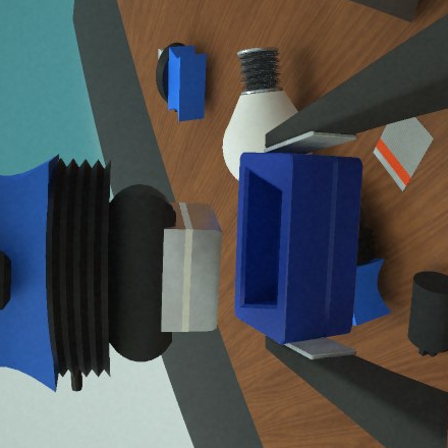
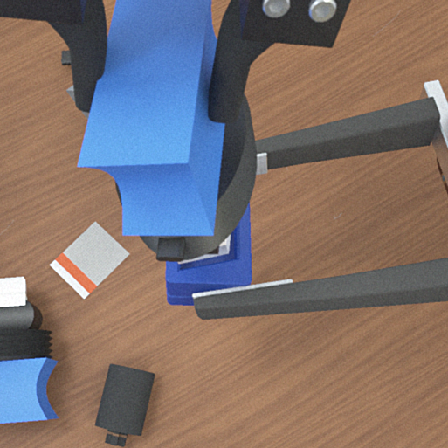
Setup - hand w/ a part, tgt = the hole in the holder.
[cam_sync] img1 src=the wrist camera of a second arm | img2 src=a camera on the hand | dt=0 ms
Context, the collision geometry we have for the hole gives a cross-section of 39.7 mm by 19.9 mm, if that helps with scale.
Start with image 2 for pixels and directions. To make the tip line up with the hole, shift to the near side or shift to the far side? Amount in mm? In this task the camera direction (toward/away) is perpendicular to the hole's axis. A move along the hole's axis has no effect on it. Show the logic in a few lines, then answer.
Image 2: tip at (208, 219), hole at (209, 219)
Image 1: tip at (213, 272), hole at (259, 243)
Let g be the gap along the axis, d the offset away from image 2's camera, and s the offset to the right in image 2
s ≈ -0.1 mm
In image 2 it looks 0.0 mm out along the axis: 0.49 g + 0.87 d = 0.0
In image 1 it looks 12.6 mm out along the axis: 0.88 g - 0.12 d - 0.46 s = 12.6
Solving: g = 13.2 mm, d = -7.5 mm
Answer: 7.5 mm to the far side

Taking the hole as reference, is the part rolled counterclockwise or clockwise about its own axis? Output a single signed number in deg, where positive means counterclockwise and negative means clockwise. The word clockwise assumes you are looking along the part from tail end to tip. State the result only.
-5
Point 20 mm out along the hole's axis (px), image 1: (191, 246)
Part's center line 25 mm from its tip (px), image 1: (120, 272)
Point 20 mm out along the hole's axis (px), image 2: (212, 188)
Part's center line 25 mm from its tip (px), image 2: (193, 176)
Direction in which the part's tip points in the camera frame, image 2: [0.21, 0.43, 0.88]
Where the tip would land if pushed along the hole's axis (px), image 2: (207, 237)
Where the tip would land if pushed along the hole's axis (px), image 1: (257, 269)
